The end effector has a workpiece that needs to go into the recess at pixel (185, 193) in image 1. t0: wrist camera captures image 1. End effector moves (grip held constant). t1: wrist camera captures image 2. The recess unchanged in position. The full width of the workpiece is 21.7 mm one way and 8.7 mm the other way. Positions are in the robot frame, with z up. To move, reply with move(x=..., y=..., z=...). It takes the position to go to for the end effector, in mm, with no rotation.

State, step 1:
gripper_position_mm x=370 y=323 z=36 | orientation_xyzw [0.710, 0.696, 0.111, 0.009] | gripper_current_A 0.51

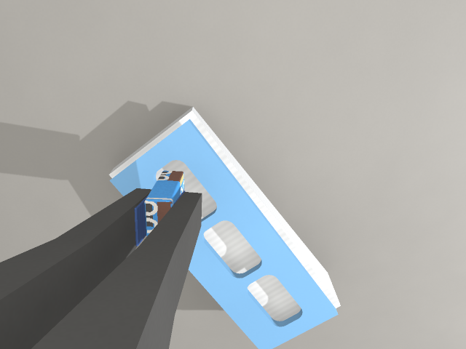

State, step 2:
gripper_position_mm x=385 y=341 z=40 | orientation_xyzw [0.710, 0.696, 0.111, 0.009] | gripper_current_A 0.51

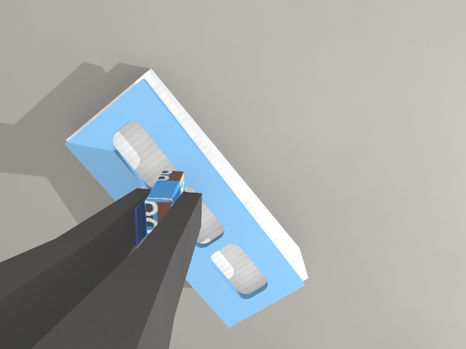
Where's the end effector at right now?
x=385 y=341 z=40

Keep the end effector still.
move(x=385, y=341, z=40)

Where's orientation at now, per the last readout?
[0.710, 0.696, 0.111, 0.009]
